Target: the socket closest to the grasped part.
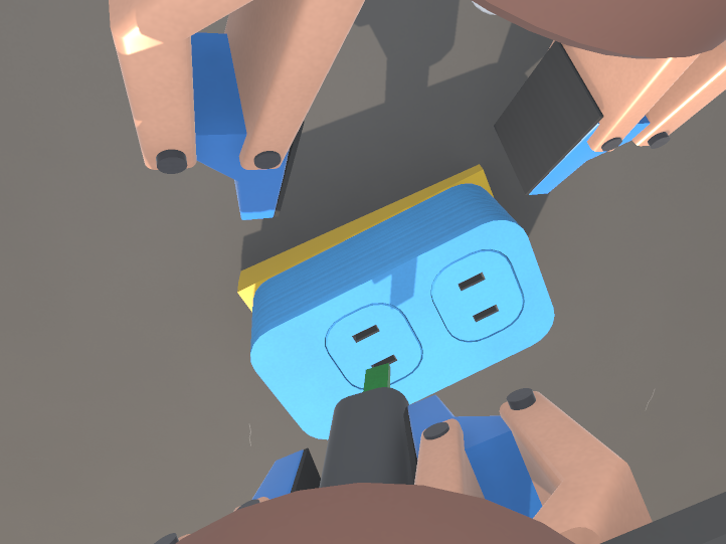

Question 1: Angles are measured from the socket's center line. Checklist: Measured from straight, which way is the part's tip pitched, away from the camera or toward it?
The tip is pitched 10° away from the camera.

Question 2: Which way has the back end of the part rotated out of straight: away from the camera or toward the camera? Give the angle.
Toward the camera, 10°

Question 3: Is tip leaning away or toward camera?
away

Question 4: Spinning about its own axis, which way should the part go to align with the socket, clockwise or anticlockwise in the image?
It should go anticlockwise.

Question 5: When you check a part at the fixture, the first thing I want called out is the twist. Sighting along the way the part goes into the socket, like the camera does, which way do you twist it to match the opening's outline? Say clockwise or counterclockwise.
counterclockwise

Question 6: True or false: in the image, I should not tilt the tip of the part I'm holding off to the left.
False
